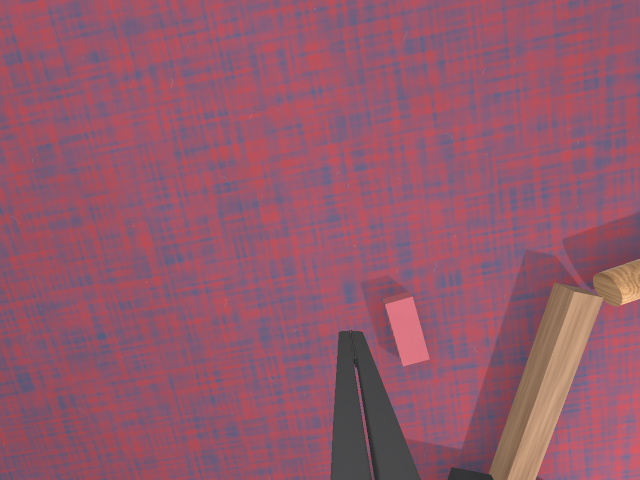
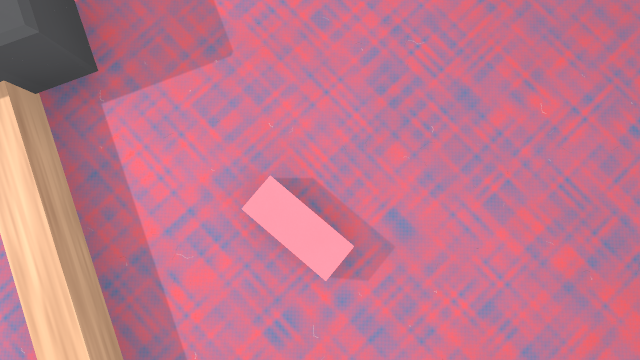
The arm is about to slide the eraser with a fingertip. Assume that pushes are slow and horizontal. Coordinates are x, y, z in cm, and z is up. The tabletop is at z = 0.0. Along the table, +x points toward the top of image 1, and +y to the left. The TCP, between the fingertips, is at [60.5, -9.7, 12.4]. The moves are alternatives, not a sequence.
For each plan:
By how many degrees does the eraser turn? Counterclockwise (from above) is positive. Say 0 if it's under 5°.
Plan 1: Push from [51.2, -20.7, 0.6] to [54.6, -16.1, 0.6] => -15
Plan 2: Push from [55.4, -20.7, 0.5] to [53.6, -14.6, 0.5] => -42
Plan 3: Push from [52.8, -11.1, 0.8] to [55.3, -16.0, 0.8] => 38
